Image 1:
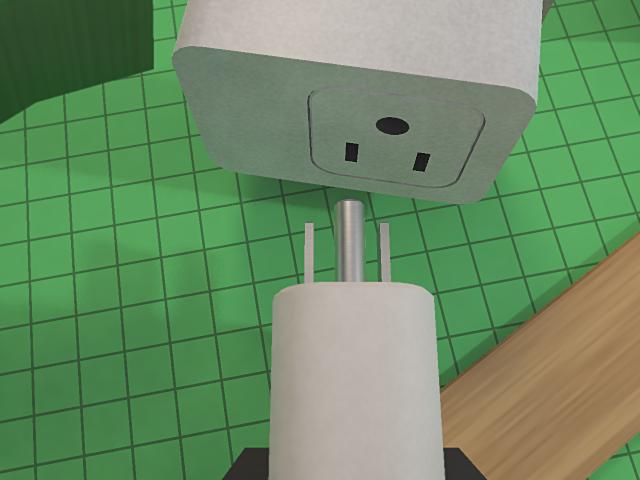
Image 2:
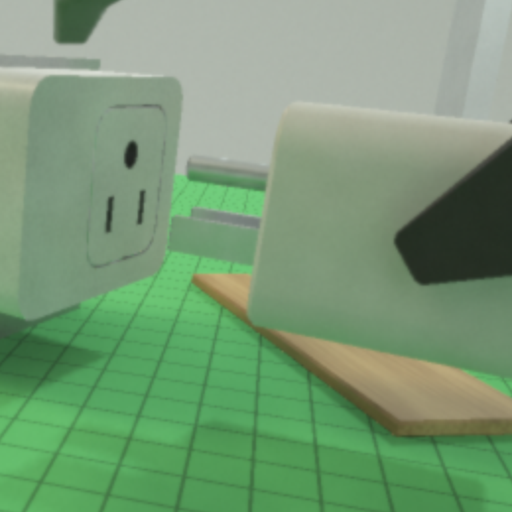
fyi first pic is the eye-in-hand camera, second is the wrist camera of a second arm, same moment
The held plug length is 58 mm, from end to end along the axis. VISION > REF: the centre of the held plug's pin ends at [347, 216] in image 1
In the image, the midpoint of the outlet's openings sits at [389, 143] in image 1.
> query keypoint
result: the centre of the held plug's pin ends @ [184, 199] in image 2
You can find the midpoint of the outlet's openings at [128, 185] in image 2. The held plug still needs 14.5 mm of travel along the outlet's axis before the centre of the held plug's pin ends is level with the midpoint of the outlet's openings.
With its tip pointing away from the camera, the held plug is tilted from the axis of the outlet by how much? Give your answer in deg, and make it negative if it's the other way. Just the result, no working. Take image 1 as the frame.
-1

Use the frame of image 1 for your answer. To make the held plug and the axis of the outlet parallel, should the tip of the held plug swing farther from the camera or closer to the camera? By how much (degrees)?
Farther, 1°

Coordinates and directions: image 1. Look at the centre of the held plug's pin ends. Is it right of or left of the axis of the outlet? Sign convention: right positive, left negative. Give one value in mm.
-5

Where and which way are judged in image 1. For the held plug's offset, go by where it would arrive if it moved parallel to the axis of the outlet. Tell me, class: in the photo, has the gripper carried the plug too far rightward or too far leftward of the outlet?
It has carried it too far leftward.
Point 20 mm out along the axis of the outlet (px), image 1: [373, 251]
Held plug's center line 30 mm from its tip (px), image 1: [350, 402]
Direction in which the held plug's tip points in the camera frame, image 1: [0.00, -0.95, 0.31]
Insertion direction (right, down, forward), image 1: [0.16, -0.93, 0.32]
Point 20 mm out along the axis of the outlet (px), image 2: [224, 200]
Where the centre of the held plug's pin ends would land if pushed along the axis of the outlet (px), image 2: [115, 188]
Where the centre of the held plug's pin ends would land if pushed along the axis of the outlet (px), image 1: [359, 140]
